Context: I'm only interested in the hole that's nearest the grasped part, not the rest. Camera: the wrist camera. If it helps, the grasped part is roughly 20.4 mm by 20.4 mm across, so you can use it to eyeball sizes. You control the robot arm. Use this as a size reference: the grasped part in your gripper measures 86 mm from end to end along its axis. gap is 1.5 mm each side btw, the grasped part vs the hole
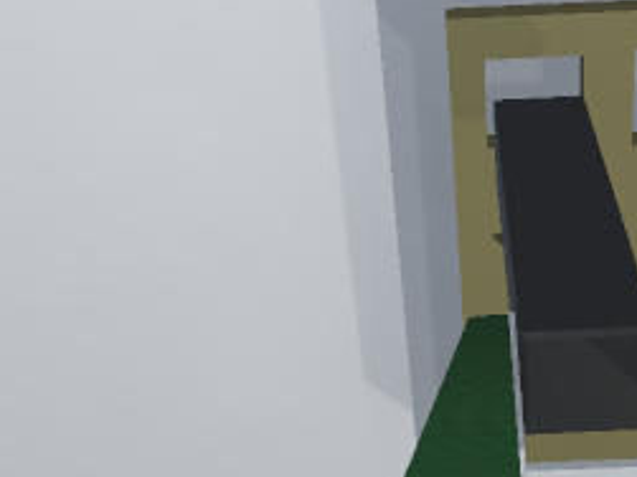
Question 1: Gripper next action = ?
Move the grasped part 4 mm closer to the camera. Then guide it straight in.
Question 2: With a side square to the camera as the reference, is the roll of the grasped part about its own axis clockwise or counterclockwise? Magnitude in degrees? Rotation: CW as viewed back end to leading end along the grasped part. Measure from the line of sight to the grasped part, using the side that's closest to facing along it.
Clockwise, 9 degrees
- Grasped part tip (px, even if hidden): [538, 136]
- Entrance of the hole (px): [534, 103]
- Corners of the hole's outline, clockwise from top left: [484, 60], [583, 55], [582, 144], [487, 148]
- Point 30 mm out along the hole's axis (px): [544, 161]
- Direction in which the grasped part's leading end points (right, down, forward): [-0.02, -0.46, 0.89]
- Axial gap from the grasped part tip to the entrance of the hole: 11 mm
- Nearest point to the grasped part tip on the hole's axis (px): [537, 122]
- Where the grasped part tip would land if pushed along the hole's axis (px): [535, 116]
